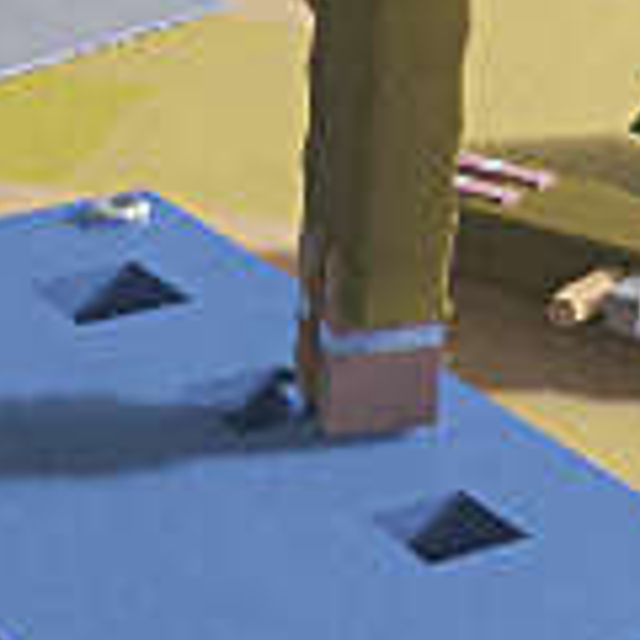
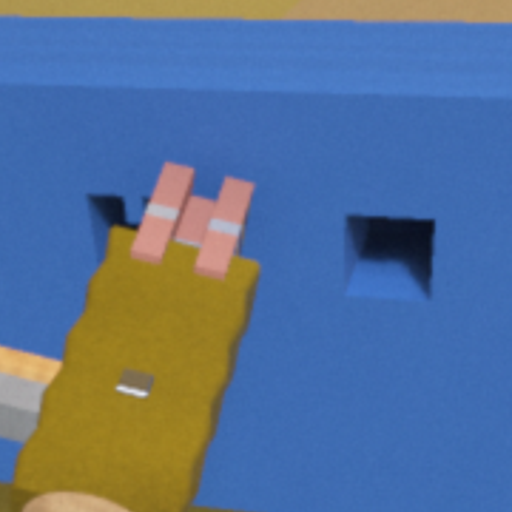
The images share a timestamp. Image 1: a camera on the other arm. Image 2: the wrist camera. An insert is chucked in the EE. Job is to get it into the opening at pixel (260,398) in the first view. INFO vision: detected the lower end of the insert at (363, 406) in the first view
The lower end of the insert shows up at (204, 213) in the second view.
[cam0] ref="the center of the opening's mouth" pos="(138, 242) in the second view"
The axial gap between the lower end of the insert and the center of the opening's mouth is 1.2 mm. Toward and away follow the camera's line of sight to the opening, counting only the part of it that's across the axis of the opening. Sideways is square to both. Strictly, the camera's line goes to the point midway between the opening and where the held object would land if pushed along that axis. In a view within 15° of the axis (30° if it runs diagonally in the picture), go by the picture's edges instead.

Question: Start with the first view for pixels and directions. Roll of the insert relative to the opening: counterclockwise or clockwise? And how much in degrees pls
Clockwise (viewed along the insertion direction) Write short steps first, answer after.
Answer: Across its tip, its midline runs from (309, 411) to (416, 400)
Matched to the opening, that would run from (315, 417) to (410, 394)
So it's rolled about 14° clockwise
Answer: clockwise, 14 deg
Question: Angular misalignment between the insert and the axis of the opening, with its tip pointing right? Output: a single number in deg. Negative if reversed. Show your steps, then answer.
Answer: Tip at (363, 406)
20 mm back along its center line: (381, 136)
If it were straight, that would be at (367, 128)
The difference has a component of 13.8 px right
At about 15.29 px/mm, that's 13.8 / 15.29 = 0.9 mm
Its rear end leans asin(0.9 / 20) = 3° that way, so its tip points left
Answer: -3
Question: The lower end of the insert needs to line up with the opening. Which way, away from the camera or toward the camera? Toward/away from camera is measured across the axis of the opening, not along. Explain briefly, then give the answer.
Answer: The first view: tip at (363, 406), opening at (260, 398)
The second view: tip at (204, 213), opening at (138, 242)
Let g be the gap along the axis, d the offset away from the first view's camera, and s the offset to the right in the first view
s ≈ 7.1 mm
In the first view it looks -0.5 mm out along the axis: 0.91 g + 0.41 d - 0.01 s = -0.5
In the second view it looks 3.8 mm across the axis (right is positive): -1.0 d = 3.8
Solving: g = 1.2 mm, d = -3.8 mm
Answer: away
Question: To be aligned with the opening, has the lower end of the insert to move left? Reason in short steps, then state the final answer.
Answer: Tip at (363, 406), opening at (260, 398)
Gap along the axis ≈ 1.2 mm
Pushed straight in, it lands at (362, 422)
Its miss has a component of 102.2 px right
Scale that way ≈ 14.49 px/mm
Offset = 102.2 / 14.49 = 7.1 mm
Answer: yes
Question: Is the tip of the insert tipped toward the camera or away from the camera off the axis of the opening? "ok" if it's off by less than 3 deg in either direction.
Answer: away
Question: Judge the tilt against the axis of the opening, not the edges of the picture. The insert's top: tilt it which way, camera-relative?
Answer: Away from the camera.
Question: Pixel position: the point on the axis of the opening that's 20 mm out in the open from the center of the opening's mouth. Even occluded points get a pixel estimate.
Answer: (261, 127)
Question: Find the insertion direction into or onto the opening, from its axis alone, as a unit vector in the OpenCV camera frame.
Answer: [0.01, 0.94, 0.35]
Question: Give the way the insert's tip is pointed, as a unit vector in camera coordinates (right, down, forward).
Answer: [-0.03, 0.91, 0.41]
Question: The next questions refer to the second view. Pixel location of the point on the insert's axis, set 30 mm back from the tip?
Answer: (121, 446)
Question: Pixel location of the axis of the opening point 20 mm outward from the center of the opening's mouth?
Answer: (65, 385)
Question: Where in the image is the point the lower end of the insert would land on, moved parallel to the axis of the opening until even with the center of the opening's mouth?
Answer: (208, 204)
